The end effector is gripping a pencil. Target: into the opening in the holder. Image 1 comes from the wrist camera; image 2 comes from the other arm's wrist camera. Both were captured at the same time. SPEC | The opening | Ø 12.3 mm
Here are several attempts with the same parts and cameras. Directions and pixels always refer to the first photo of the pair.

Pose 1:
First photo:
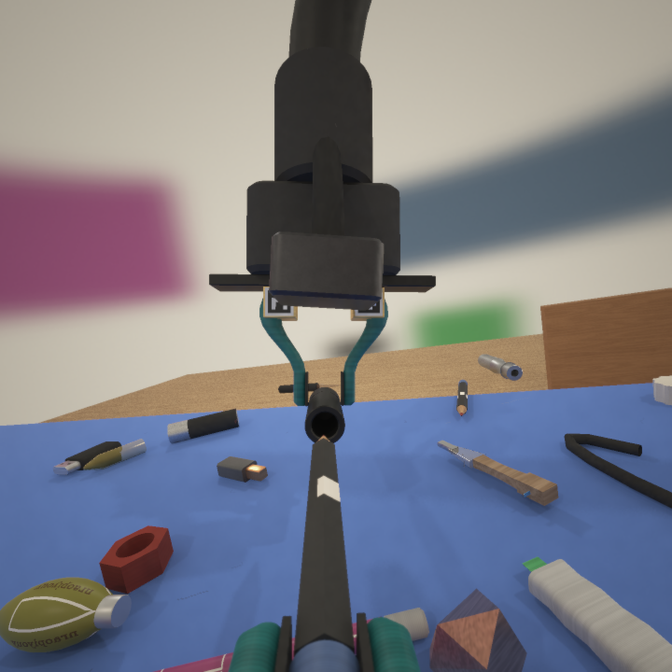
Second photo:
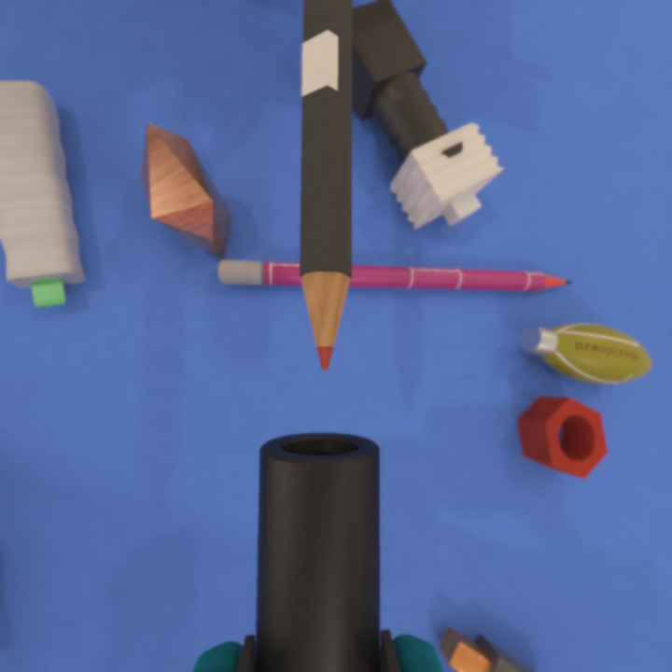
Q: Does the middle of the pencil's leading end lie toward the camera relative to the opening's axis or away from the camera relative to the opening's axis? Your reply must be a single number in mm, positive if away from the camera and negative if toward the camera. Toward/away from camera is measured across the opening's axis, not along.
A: 1

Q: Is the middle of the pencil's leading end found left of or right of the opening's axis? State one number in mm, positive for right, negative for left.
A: -1

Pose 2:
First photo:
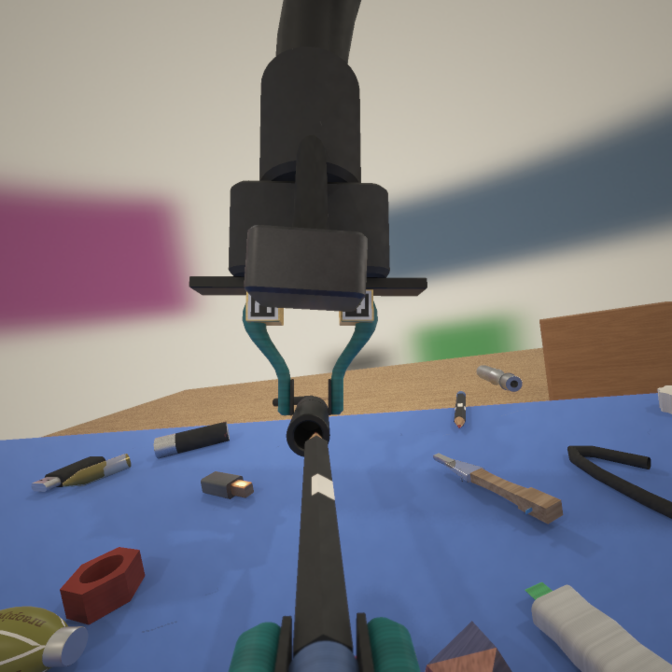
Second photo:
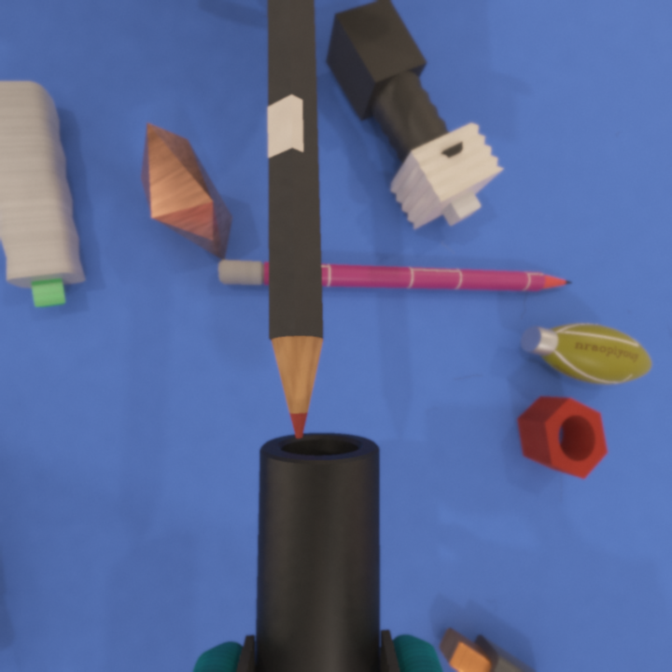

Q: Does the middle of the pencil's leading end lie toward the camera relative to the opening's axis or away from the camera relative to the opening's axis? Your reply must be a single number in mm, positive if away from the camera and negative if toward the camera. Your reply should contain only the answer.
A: -2

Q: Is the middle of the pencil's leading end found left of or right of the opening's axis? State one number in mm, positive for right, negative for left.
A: 3
